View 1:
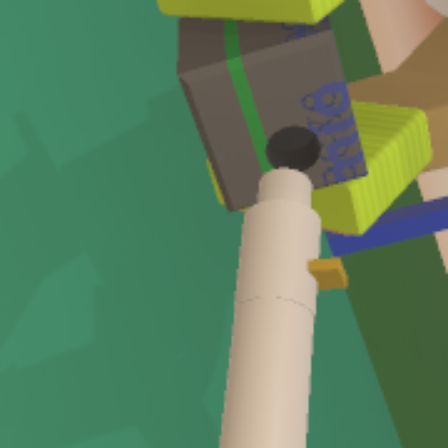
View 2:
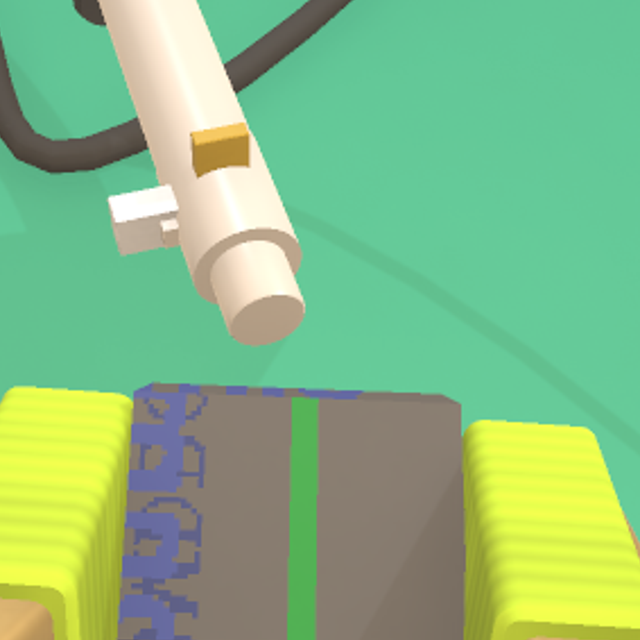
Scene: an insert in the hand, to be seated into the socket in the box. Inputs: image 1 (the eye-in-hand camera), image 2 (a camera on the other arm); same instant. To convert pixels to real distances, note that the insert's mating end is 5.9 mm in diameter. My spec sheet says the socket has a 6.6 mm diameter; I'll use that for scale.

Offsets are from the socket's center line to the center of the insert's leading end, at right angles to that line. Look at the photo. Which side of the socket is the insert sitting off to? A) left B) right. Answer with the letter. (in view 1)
A
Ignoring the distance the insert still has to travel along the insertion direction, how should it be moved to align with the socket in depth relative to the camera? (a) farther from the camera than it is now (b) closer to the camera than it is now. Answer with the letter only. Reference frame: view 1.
a
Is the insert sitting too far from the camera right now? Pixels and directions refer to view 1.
No
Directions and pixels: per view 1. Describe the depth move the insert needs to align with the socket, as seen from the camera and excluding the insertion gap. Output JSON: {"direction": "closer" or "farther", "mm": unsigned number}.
{"direction": "farther", "mm": 1}
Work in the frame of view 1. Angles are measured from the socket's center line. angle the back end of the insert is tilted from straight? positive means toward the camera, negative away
-20°
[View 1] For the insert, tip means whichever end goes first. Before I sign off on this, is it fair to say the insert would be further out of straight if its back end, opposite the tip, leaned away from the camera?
Yes
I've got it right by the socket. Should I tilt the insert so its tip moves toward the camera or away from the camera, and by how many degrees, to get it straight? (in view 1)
Tip away from the camera, 20°
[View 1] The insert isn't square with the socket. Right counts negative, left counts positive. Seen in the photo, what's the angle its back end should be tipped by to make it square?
-11°
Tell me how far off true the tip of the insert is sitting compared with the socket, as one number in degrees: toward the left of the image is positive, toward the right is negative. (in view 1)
-11°
